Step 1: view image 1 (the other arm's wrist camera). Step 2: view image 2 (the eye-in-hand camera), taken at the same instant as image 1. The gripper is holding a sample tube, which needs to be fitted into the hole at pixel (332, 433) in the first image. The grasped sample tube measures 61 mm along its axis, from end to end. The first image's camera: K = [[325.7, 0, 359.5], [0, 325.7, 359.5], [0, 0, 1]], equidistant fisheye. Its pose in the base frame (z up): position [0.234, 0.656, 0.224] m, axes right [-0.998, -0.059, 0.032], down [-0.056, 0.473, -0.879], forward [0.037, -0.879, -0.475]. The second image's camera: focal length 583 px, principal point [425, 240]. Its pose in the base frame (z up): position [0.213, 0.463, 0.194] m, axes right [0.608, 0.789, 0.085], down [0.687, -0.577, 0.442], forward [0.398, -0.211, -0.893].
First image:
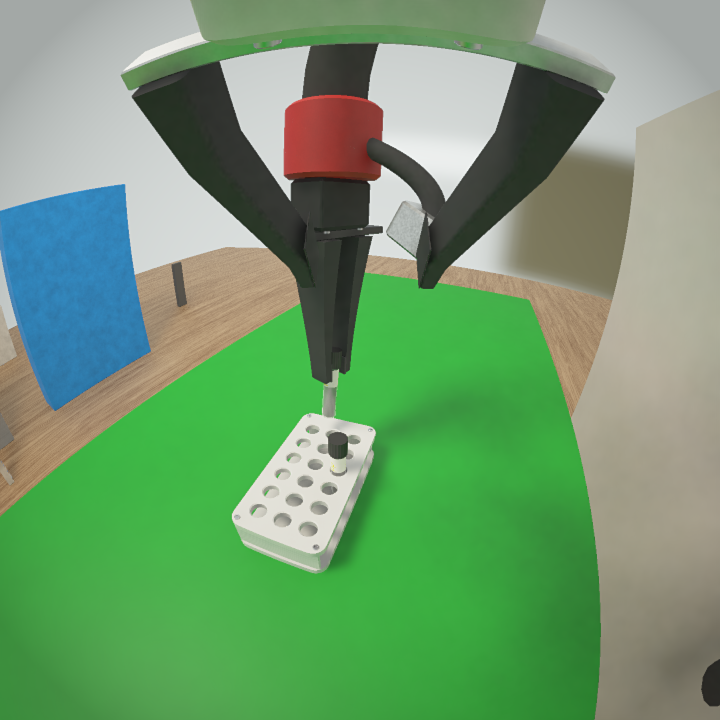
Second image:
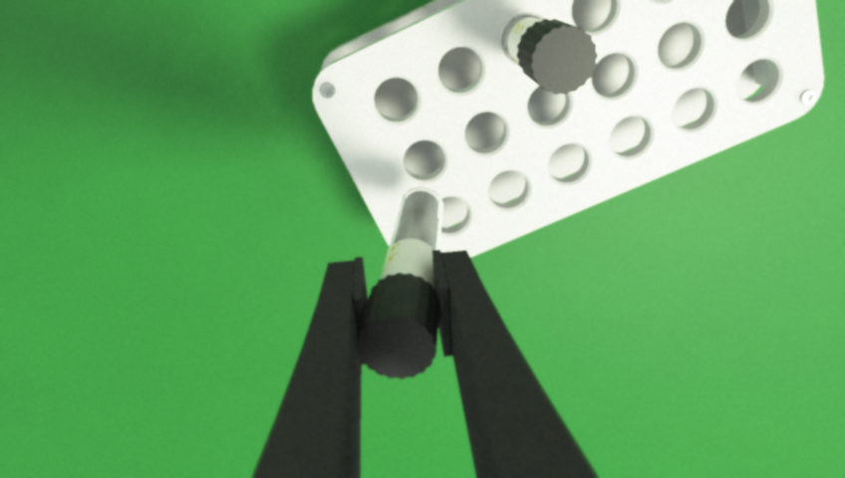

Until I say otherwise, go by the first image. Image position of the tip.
[328, 415]

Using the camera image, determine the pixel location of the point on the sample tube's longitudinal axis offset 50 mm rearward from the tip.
[332, 361]

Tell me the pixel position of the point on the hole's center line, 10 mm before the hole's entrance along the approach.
[332, 425]

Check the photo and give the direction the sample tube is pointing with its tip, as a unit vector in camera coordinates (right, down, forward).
[-0.10, 0.94, 0.34]

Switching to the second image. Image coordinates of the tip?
[421, 204]

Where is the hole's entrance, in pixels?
[424, 161]

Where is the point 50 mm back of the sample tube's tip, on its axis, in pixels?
[402, 313]

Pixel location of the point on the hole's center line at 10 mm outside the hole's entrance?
[427, 173]

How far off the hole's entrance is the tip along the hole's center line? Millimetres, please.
15.6 mm

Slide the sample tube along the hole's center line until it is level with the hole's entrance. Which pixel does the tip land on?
[417, 184]

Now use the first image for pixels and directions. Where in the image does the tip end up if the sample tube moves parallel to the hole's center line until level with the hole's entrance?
[328, 429]

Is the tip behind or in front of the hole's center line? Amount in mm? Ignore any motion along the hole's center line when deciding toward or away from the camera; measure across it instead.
Behind, 6.5 mm

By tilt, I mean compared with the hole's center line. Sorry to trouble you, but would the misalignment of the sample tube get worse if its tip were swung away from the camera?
No

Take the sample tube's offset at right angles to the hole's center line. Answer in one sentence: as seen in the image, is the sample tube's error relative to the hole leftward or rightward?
Its error is leftward.

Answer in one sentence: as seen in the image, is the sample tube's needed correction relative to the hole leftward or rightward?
Its needed correction is rightward.
